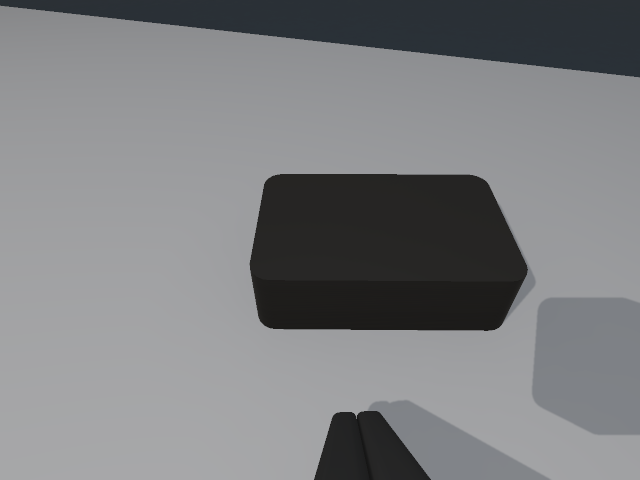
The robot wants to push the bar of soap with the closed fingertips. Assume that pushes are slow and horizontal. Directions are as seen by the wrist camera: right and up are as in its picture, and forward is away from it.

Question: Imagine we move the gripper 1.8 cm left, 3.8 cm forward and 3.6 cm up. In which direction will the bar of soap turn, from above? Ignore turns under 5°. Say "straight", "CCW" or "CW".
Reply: CW

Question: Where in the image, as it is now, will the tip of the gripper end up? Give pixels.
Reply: (293, 266)

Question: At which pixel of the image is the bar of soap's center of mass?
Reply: (378, 246)

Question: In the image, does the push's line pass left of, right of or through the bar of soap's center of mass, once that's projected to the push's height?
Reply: Left of it
